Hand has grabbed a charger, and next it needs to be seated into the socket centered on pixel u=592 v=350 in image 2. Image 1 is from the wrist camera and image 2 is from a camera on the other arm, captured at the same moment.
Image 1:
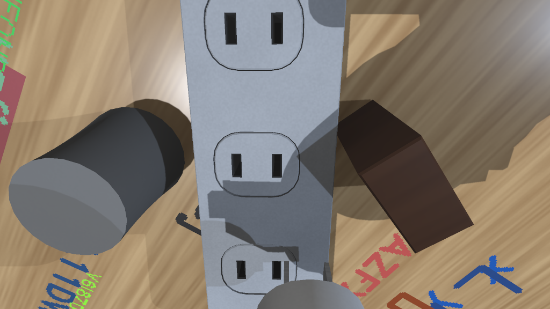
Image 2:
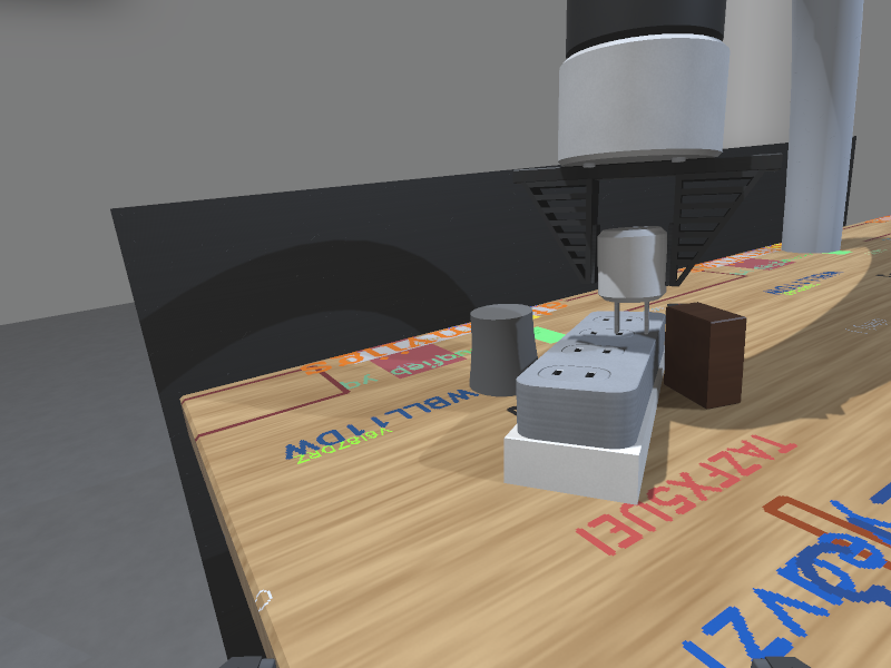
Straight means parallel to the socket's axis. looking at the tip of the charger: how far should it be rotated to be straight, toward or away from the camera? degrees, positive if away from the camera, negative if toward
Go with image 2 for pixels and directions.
-2.4°

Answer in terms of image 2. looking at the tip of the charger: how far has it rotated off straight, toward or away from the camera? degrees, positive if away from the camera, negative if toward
+2.4°

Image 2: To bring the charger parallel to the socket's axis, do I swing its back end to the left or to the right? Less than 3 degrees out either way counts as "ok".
ok

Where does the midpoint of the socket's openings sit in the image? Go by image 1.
(258, 270)

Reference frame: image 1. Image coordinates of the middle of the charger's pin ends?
(306, 268)

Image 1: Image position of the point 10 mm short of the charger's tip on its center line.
(308, 293)

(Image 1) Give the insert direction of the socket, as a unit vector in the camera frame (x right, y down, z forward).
[0.03, -0.30, 0.95]

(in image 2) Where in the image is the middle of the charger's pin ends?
(631, 332)

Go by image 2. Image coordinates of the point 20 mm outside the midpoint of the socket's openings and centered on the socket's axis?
(592, 306)

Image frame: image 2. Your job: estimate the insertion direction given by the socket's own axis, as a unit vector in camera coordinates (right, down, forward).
[0.05, 0.98, 0.20]

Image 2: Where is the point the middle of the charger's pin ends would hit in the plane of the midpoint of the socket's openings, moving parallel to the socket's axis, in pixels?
(631, 348)

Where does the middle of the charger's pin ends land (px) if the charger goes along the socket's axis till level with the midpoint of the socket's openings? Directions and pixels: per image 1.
(304, 254)
